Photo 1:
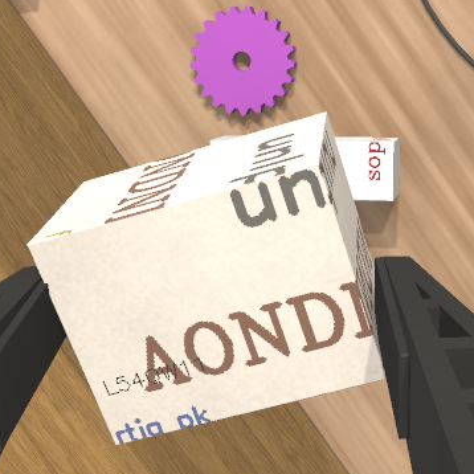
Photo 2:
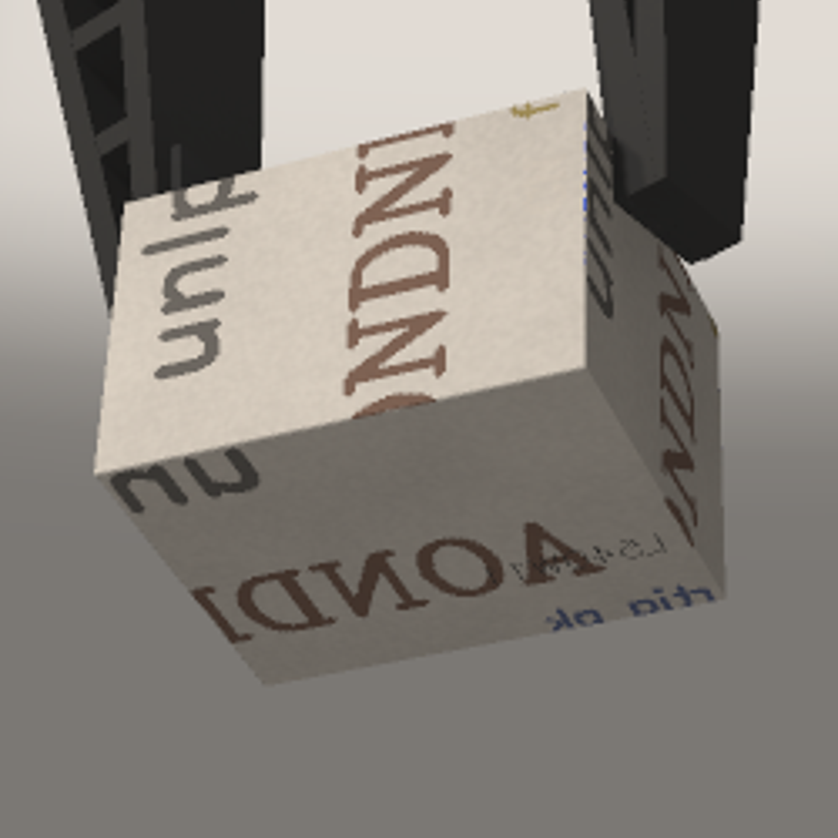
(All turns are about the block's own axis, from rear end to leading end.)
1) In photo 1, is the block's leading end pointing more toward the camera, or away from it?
Away

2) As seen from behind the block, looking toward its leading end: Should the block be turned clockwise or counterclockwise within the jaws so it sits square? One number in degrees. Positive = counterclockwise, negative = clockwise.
-16
